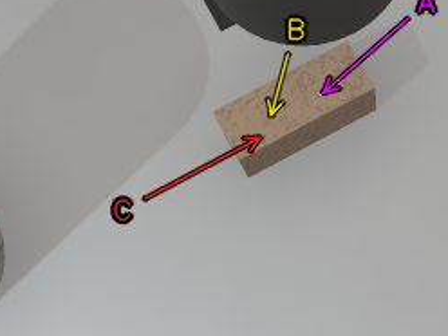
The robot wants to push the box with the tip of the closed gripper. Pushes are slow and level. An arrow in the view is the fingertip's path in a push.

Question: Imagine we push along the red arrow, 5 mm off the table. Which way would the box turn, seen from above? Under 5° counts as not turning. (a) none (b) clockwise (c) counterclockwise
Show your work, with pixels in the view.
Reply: The push goes from [145, 198] to [259, 137].
In the view, it goes mostly right.
The center of mass is at [296, 110]. Projected to the push's height, it's at [298, 117].
The push's line passes through the center of mass.
Pushing right, through the center of mass, slides it with almost no turn.
Answer: a
